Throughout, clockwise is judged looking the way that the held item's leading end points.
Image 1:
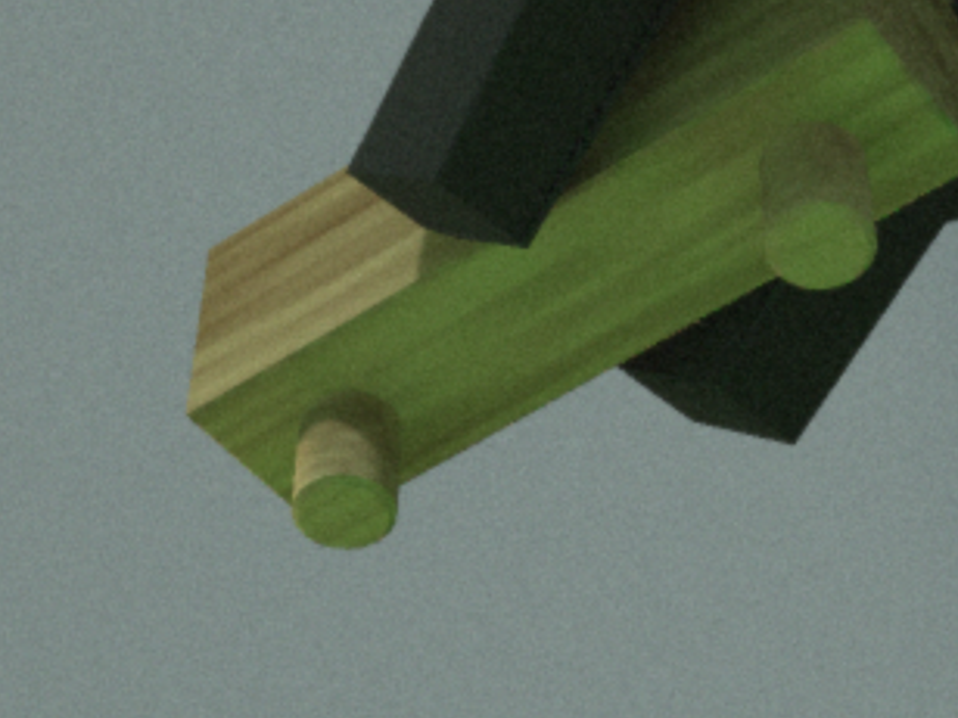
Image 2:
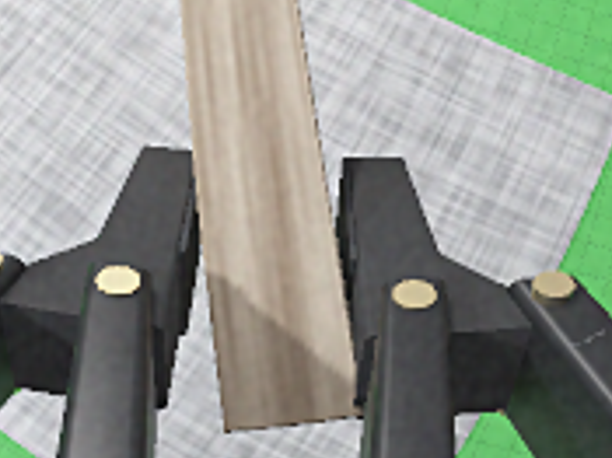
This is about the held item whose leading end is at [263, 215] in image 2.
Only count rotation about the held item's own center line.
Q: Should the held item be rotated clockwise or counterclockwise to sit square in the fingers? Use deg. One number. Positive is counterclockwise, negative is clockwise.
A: -10

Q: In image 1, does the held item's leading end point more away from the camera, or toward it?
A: toward
